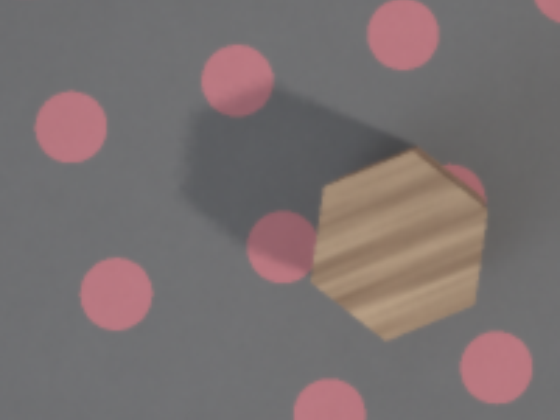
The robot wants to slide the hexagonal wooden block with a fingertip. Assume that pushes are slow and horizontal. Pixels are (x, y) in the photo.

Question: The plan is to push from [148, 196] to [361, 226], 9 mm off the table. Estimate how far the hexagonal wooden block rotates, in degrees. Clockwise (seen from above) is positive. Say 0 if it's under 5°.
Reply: 0
